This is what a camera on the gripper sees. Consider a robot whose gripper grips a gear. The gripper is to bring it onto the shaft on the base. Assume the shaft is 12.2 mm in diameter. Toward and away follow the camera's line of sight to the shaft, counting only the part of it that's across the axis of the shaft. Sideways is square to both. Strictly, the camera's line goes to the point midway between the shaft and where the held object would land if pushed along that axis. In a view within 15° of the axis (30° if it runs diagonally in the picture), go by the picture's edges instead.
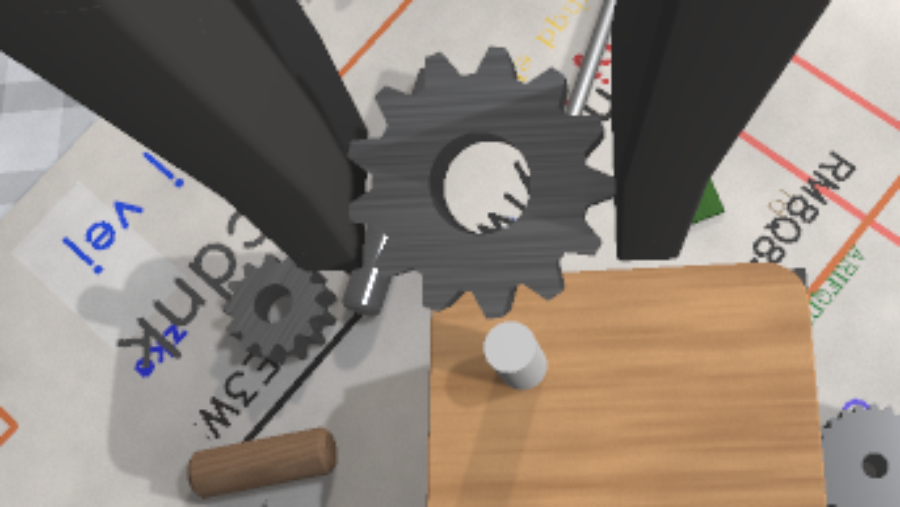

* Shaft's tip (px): [509, 346]
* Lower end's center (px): [490, 188]
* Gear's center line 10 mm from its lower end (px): [482, 184]
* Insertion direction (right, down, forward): [0.12, 0.28, 0.95]
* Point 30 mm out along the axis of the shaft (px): [485, 312]
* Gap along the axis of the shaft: 95 mm
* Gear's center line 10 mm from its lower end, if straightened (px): [477, 160]
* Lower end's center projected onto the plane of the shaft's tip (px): [565, 345]
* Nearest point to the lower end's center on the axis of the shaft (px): [403, 191]

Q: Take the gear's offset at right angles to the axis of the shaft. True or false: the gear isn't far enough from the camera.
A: True

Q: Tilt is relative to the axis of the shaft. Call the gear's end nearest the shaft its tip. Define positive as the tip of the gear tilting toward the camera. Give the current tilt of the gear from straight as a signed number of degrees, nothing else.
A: -19

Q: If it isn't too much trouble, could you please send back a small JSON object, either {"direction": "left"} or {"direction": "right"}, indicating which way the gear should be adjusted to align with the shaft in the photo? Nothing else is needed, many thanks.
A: {"direction": "left"}

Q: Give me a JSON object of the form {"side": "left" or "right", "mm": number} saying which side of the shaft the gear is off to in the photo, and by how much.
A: {"side": "right", "mm": 11}
